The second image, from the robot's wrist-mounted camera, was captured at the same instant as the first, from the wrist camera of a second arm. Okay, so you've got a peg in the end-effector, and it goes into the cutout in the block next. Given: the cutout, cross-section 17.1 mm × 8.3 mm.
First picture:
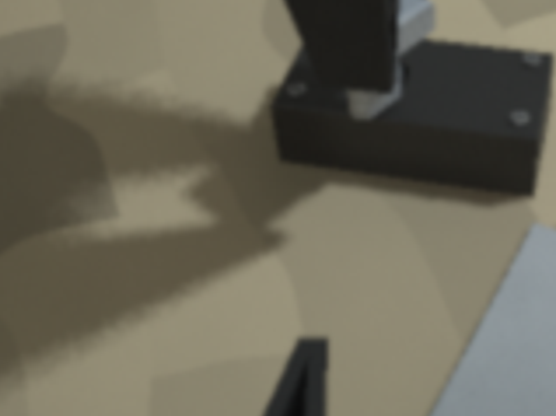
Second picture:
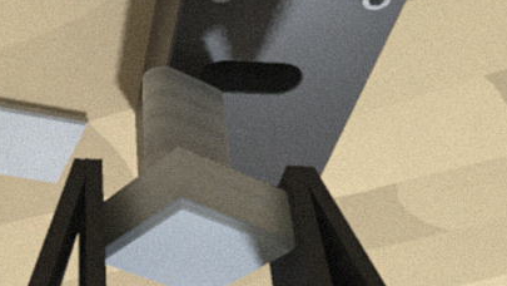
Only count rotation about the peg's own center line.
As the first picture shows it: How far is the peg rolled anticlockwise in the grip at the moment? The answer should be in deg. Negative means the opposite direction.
-30
